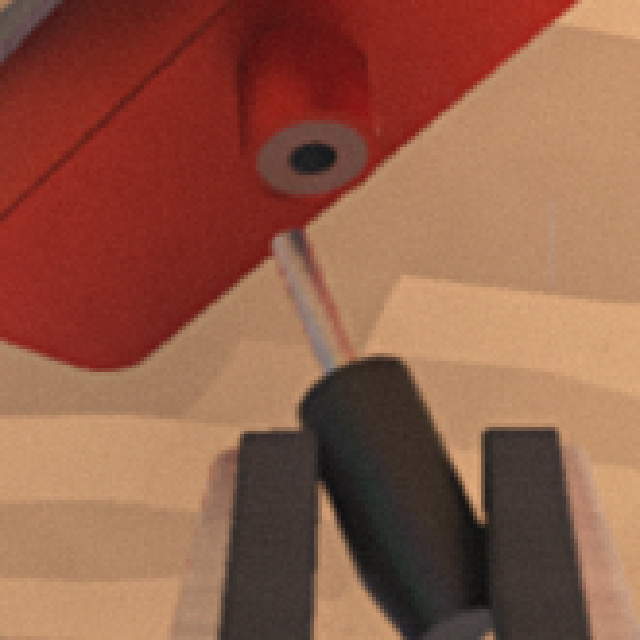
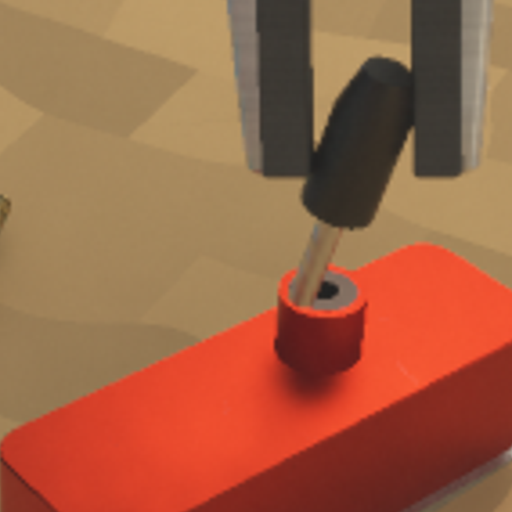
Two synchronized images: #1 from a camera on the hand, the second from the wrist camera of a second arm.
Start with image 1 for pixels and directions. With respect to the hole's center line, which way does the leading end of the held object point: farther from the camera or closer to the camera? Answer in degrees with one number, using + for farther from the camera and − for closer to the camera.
-1
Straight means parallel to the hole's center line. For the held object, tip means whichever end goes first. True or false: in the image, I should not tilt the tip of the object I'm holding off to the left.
True
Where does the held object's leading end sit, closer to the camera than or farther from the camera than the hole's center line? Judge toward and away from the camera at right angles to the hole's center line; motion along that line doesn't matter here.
Farther
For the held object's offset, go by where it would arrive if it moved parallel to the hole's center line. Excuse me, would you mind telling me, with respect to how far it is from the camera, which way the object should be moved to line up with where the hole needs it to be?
Nearer the camera
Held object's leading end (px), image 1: (288, 238)
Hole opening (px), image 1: (312, 158)
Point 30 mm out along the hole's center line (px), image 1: (352, 447)
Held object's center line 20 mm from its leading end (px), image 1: (362, 414)
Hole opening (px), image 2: (323, 290)
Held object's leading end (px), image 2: (299, 302)
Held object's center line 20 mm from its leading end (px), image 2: (341, 193)
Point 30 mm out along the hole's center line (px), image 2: (338, 116)
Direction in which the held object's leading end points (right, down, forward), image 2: [-0.27, 0.75, 0.60]
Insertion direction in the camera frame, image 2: [-0.04, 0.80, 0.60]
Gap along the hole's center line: 3.0 mm
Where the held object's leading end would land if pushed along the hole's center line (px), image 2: (298, 318)
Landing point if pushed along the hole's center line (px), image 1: (285, 213)
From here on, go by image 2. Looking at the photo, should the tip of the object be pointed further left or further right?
It should be pointed further right.
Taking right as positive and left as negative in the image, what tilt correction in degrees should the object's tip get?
14°
